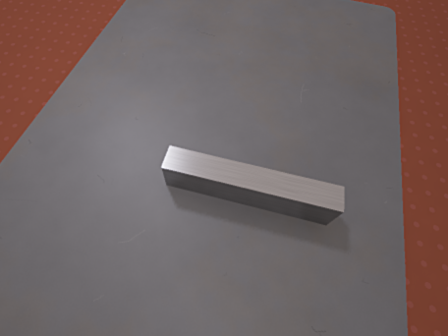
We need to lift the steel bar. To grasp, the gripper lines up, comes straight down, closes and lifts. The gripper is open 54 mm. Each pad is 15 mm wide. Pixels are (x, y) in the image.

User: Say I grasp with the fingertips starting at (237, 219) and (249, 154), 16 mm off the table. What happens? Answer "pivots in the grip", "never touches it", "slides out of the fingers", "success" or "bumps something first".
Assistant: success
